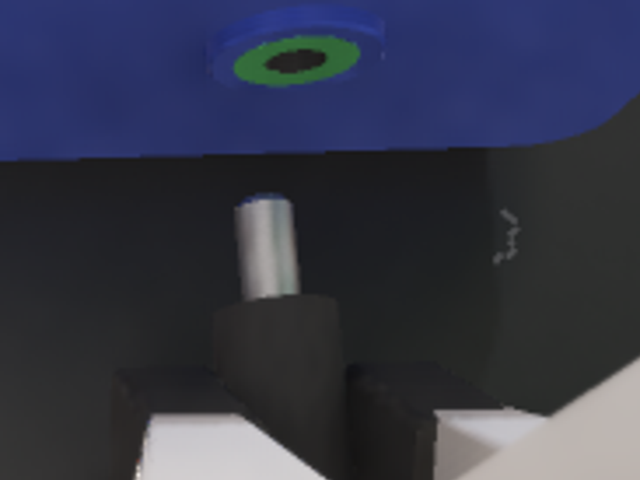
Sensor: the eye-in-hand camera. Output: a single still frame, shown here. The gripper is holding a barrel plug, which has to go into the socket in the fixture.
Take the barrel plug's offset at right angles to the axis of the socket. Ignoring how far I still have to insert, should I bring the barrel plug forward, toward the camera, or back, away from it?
I should bring it forward.
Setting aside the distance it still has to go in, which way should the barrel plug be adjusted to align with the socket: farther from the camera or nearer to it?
Nearer
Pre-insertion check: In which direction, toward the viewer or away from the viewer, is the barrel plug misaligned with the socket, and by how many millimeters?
Away from the viewer, 4.8 mm
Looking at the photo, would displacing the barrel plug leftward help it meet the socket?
No
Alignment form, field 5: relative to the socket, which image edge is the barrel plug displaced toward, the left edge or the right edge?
Left edge
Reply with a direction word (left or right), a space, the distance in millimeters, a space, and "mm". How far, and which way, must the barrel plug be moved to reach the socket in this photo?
right 3.9 mm
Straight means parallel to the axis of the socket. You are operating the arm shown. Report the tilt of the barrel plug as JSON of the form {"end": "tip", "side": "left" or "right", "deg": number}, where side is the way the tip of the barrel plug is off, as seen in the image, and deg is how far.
{"end": "tip", "side": "left", "deg": 2}
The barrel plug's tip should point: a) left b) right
b
